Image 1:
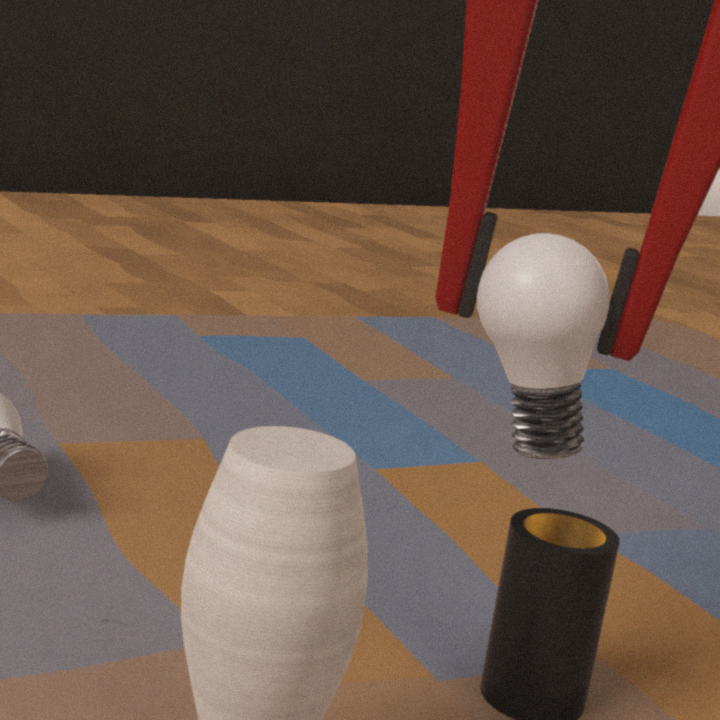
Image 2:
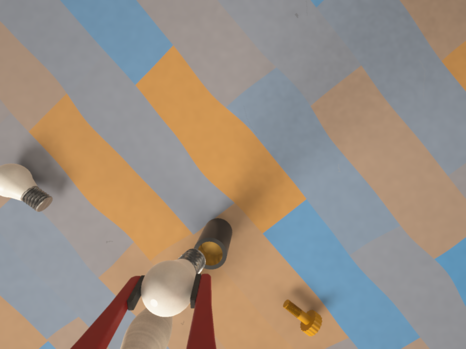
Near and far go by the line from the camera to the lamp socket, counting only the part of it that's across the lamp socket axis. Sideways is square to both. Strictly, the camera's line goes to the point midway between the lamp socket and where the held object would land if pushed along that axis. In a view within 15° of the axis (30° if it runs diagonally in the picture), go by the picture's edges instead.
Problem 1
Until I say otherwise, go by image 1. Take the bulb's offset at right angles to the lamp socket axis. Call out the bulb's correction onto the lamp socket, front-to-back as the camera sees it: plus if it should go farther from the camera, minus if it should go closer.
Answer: -2.9 mm
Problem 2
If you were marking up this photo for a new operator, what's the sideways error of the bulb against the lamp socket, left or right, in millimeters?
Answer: Left, 5.1 mm
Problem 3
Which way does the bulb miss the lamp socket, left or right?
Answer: left
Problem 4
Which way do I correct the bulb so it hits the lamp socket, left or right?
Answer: right
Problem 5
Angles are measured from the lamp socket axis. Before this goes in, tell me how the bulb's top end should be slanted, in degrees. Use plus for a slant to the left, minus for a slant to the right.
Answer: -12°
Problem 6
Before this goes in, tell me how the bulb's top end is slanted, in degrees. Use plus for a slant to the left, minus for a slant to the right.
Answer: +12°
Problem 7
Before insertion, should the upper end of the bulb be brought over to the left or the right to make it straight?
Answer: right
